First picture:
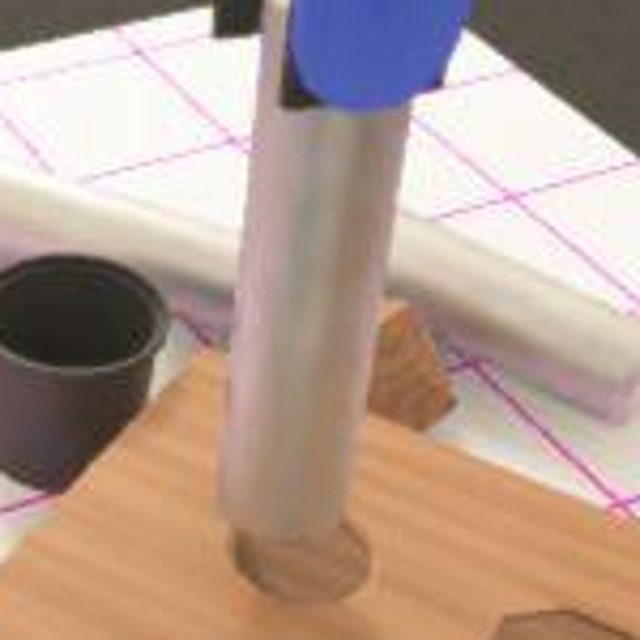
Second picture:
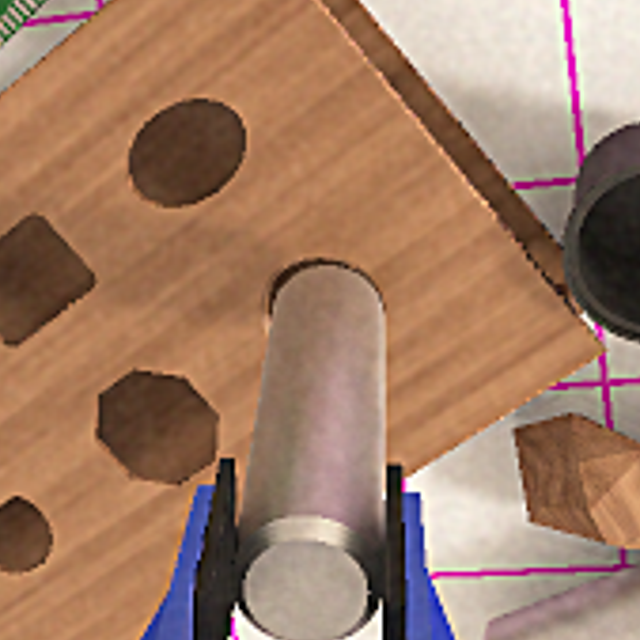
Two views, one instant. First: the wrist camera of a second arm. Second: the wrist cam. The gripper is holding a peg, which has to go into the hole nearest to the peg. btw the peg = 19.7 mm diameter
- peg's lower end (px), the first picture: (280, 510)
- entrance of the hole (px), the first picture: (303, 552)
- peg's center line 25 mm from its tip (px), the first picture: (298, 370)
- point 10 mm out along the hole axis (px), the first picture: (313, 504)
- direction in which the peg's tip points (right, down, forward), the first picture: [0.01, 0.78, 0.63]
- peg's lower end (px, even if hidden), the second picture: (328, 311)
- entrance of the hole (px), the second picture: (322, 312)
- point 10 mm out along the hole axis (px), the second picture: (314, 336)
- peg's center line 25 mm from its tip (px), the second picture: (323, 378)
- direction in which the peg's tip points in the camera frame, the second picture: [0.06, -0.35, 0.93]
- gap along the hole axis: 7.8 mm
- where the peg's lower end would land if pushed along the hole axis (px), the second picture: (334, 293)
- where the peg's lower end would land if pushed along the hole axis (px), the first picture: (272, 547)
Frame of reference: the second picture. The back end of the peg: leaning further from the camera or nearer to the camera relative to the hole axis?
nearer
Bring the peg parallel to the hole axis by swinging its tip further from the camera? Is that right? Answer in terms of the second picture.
no
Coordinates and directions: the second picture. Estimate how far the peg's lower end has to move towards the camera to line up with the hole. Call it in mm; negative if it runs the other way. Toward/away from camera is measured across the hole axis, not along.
-4.5
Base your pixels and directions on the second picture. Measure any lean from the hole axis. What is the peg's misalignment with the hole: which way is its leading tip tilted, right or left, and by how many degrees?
Left, 6 degrees
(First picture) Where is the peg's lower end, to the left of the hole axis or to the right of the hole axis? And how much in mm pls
4.6 mm left
